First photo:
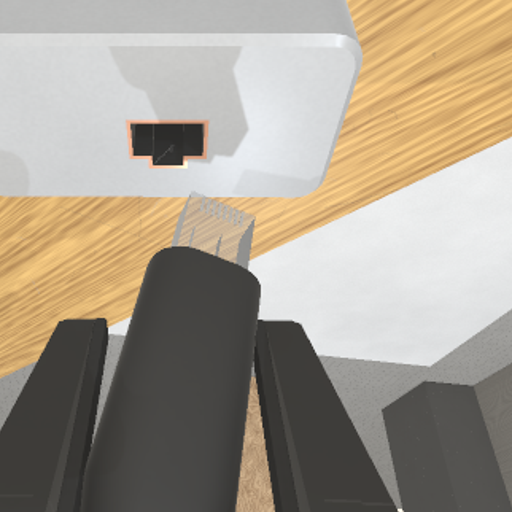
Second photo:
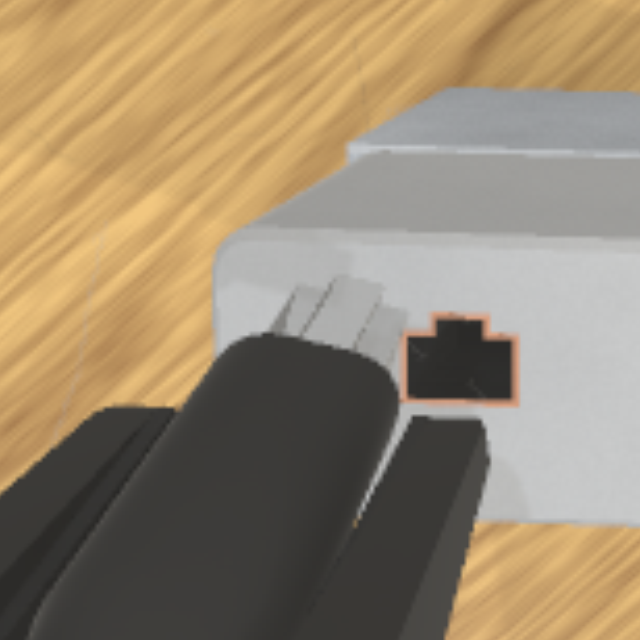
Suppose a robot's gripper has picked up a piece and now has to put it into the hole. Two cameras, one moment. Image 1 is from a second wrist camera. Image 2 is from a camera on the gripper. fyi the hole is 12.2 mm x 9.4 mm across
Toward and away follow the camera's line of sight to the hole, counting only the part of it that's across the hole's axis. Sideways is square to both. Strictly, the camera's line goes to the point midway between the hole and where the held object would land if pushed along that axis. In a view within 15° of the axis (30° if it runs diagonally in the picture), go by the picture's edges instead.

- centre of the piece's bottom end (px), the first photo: (216, 215)
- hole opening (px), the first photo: (167, 140)
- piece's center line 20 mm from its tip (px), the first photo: (197, 306)
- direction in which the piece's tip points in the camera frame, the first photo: [0.20, -0.75, 0.64]
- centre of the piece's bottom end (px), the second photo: (346, 324)
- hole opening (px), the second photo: (459, 368)
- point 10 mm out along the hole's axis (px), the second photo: (423, 408)
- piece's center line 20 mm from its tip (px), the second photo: (286, 432)
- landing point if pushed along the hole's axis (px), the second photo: (385, 292)
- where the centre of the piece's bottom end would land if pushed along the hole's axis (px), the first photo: (214, 176)

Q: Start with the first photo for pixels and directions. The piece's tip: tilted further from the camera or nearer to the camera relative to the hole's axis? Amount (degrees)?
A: 7 deg further

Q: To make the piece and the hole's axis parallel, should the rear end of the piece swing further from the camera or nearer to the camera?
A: further

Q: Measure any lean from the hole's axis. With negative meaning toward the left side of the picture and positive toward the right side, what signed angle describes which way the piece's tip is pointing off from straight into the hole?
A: +10°

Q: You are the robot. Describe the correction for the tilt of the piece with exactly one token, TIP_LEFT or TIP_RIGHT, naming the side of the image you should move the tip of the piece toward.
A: TIP_LEFT

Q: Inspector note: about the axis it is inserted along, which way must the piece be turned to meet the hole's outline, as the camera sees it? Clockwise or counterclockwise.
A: counterclockwise

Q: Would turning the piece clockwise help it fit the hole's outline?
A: No.

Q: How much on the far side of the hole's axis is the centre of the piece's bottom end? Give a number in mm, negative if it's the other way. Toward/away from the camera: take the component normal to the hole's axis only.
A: 9

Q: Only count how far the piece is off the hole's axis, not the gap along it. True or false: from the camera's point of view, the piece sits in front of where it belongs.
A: False

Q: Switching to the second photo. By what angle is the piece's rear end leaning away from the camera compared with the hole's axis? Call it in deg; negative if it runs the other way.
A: -3

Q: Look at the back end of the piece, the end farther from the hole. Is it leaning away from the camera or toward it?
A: Toward it
